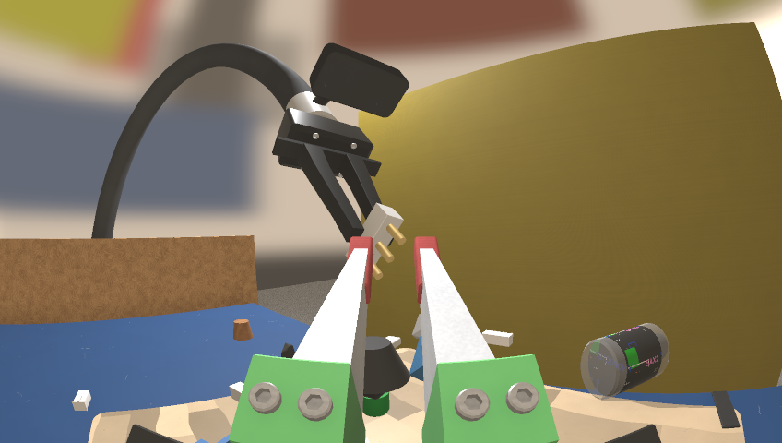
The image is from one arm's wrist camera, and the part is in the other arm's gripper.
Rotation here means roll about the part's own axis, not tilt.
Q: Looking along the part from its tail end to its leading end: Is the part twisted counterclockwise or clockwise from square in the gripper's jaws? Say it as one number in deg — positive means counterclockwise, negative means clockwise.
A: 9
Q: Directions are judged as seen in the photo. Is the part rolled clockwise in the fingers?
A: yes
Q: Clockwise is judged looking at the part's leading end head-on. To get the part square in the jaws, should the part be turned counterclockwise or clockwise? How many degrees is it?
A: 9° counterclockwise
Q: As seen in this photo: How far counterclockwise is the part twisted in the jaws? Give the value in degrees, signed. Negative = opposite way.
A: -9
